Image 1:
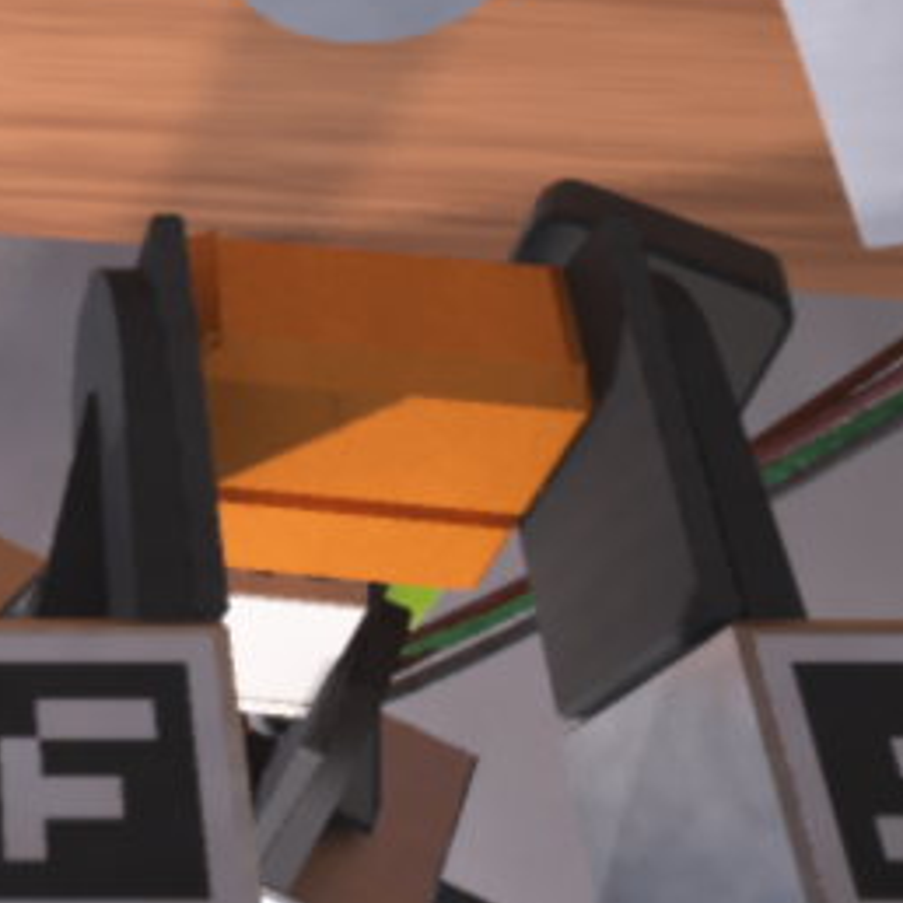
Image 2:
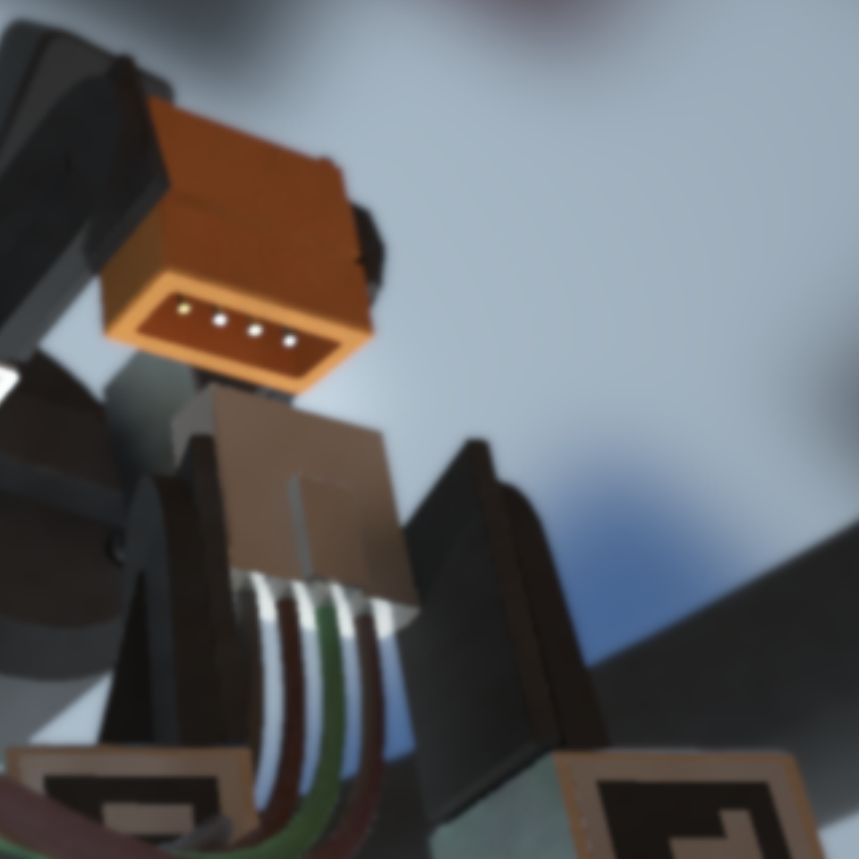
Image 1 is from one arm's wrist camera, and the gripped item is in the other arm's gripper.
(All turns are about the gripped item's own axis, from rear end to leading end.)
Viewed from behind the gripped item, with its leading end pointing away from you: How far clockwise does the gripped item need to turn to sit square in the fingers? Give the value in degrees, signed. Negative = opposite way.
-22
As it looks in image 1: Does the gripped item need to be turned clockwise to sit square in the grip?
yes
